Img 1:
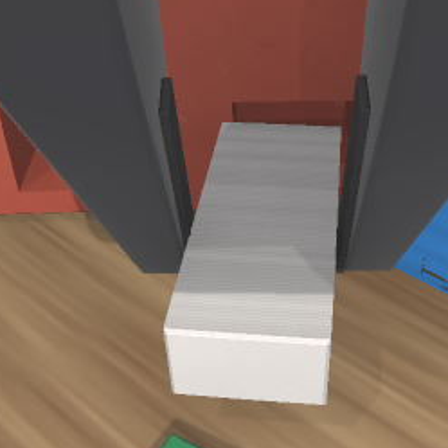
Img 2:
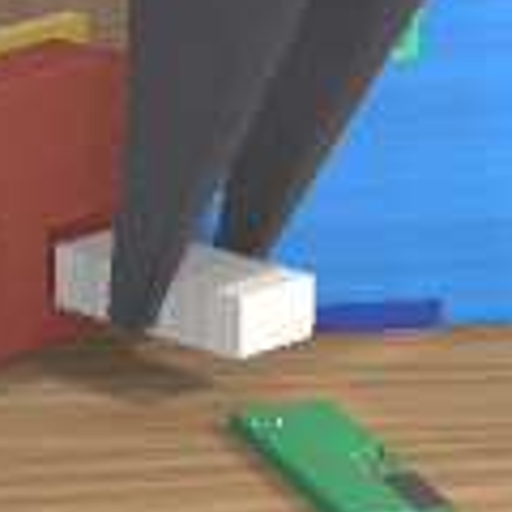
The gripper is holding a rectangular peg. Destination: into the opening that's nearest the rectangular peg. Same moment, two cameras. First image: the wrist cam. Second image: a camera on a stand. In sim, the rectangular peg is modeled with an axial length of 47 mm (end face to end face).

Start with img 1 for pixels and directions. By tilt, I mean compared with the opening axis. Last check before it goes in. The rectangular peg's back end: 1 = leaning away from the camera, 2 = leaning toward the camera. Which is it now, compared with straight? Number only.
2

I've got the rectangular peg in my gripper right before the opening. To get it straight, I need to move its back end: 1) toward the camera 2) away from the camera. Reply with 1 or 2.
2

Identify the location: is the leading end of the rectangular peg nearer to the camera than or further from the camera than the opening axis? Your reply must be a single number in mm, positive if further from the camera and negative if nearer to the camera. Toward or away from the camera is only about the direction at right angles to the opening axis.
1.2

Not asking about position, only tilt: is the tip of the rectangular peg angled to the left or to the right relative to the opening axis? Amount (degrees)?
Right, 6°

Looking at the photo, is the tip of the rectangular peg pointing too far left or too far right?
It's pointing too far right.

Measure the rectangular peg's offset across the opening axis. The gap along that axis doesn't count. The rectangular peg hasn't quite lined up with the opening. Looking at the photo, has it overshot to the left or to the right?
It has overshot to the left.

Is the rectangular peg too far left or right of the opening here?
left
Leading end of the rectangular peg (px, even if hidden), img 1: (281, 153)
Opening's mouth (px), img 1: (294, 133)
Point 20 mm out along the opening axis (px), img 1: (299, 208)
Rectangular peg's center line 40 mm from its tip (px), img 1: (253, 330)
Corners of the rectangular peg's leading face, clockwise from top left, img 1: (225, 123), (338, 128), (335, 182), (228, 176)
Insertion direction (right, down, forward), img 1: [0.01, -0.67, 0.74]
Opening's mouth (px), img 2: (82, 250)
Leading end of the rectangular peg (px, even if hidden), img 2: (90, 264)
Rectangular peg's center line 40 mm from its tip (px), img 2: (250, 309)
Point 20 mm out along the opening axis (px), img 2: (167, 273)
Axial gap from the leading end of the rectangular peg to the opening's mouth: 3.7 mm
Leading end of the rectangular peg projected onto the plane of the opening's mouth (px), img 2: (75, 260)
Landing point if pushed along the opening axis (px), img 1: (281, 140)
